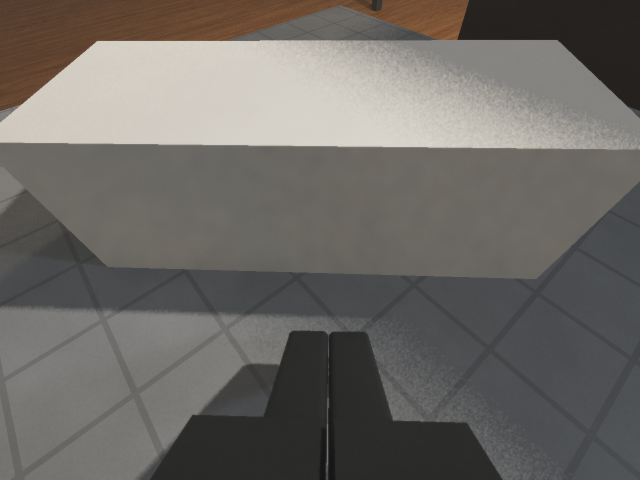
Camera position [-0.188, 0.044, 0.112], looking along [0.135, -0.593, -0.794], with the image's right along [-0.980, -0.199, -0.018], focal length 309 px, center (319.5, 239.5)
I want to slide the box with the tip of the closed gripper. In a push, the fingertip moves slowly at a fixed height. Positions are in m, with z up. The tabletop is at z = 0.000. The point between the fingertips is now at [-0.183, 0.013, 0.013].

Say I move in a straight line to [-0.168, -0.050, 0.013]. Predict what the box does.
It slides along with almost no turn.

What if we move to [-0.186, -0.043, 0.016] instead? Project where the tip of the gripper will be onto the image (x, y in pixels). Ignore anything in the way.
[360, 215]

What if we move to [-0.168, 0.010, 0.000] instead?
[289, 344]

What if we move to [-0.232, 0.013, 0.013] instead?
[490, 381]

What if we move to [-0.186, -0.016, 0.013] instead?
[351, 275]

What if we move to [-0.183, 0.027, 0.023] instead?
[318, 389]
